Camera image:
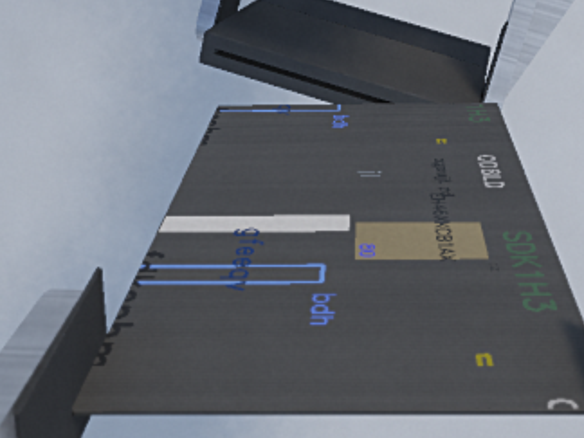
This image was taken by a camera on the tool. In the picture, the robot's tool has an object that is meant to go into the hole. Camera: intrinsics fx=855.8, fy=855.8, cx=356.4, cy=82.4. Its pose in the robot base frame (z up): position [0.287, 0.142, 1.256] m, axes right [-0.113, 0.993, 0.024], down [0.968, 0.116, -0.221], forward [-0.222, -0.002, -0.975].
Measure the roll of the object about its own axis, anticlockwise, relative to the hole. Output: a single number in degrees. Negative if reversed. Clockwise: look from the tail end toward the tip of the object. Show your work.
Across its tip, its midline runs from (225, 107) to (490, 104)
Matched to the hole, that would run from (227, 75) to (484, 136)
So it's rolled about 15° anticlockwise
So: 15
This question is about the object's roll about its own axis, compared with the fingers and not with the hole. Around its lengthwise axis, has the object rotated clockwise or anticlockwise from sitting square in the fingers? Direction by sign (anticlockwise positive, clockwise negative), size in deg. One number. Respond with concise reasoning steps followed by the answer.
Across its tip, its midline runs from (225, 107) to (490, 104)
Square in the fingers, that would run from (225, 101) to (489, 110)
So it's rolled about 2° anticlockwise
So: 2
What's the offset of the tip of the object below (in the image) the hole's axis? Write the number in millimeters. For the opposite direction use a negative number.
-0.9
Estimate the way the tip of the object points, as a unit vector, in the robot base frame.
[-0.53, -0.02, -0.85]
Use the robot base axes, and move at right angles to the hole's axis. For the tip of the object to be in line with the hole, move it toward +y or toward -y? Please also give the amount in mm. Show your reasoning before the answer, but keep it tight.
Move to the right ≈ -7.6 mm, along [-0.02, 0.98, 0.19]
Move toward the bottom of the picture ≈ 0.9 mm, along [0.86, 0.11, -0.49]
y: -7.6 × 0.98 + 0.9 × 0.11 = -7.3 mm
So: 7.3 mm -y
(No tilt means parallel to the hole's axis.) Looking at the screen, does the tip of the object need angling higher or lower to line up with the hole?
Lower
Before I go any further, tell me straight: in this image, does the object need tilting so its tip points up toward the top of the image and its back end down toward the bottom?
No
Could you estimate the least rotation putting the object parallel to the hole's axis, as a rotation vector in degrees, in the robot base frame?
[9, -1, -6]
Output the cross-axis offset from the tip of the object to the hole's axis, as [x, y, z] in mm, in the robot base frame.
[0.9, -7.3, -1.9]
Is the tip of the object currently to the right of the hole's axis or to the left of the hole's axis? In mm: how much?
7.6 mm right
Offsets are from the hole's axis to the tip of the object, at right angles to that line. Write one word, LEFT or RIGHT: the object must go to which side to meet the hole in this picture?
LEFT
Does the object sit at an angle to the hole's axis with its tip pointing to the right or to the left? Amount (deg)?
10° left
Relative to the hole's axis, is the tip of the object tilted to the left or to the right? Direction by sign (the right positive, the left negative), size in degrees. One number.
-10
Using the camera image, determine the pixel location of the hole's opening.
(334, 87)
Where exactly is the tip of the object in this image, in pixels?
(357, 105)
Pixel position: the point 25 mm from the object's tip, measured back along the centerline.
(354, 159)
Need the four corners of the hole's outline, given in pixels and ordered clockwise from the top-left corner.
(219, 49), (455, 121), (453, 127), (218, 55)
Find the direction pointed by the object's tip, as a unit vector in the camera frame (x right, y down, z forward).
[0.02, -0.33, 0.94]
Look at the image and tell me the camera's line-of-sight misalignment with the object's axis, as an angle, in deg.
21
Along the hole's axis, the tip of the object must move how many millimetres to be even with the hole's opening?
13.7 mm
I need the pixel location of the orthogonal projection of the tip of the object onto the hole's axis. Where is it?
(319, 108)
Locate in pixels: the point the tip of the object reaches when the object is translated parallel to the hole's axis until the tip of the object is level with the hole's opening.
(370, 85)
